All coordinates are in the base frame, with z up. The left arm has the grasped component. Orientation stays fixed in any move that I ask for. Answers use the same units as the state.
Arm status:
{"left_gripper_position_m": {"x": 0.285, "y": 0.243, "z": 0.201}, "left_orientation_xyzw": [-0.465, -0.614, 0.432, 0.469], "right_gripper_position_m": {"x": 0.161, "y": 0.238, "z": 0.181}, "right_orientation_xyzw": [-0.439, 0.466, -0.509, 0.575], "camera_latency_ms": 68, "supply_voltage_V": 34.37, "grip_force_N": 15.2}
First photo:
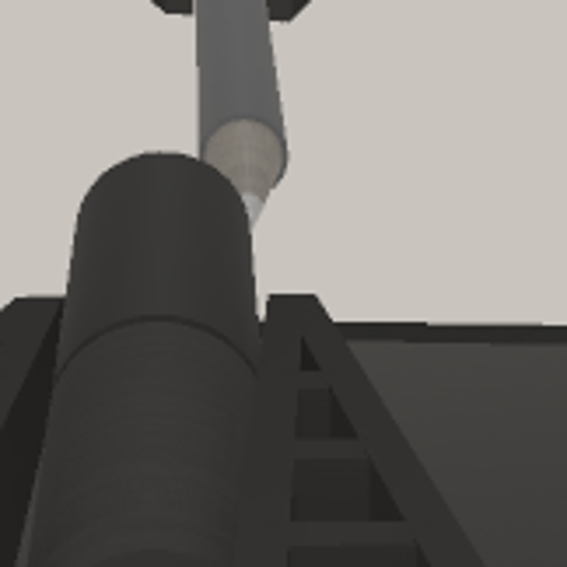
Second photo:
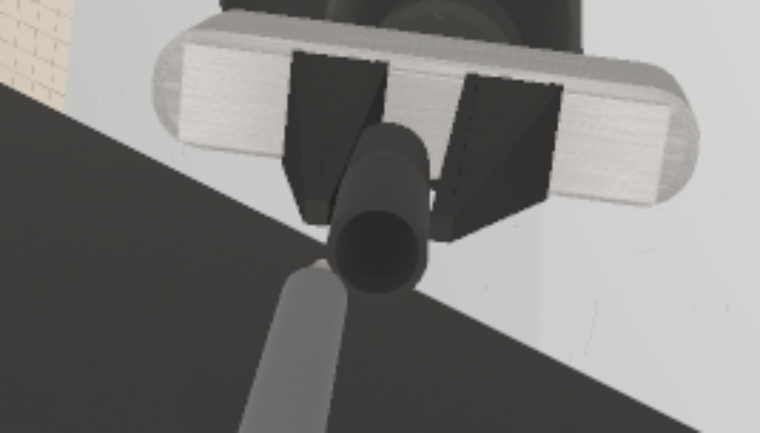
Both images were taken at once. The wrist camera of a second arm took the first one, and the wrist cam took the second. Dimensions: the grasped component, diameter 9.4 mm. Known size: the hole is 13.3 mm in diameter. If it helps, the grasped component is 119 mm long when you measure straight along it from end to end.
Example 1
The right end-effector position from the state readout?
{"x": 0.161, "y": 0.238, "z": 0.181}
